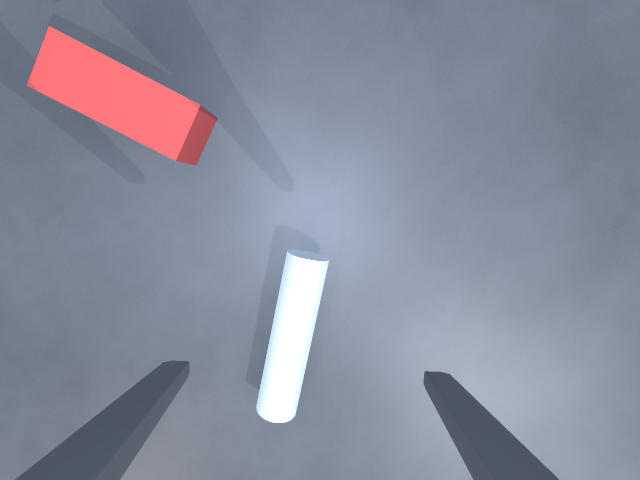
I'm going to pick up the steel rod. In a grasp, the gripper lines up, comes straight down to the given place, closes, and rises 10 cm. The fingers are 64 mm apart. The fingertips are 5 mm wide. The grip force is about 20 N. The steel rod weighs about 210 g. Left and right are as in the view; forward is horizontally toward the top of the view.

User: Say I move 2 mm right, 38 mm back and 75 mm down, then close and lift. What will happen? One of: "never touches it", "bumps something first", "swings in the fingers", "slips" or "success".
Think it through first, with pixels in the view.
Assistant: Open fingertips: (253, 361) and (378, 366)
Their height above the table: 8 mm
Way in: clear.
The fingers overlap it by 13 mm from their tips.
Width at the pads: 20 mm
Once gripped, the pads press on it head-on.
Weight: about 210 g
Center of mass: (291, 334), 17 mm horizontally from the middle of where it's gripped
The pads can hold that.
Answer: success

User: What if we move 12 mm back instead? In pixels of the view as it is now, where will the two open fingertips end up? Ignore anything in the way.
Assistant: (191, 408) and (421, 417)

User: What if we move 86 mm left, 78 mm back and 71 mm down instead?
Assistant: (79, 439) and (205, 444)

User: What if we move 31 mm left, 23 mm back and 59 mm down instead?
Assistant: (173, 348) and (313, 354)

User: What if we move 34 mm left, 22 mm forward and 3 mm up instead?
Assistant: (44, 293) and (298, 305)

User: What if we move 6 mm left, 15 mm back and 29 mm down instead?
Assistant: (205, 366) and (380, 373)

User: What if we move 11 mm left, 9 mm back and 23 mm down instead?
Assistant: (184, 358) and (369, 366)
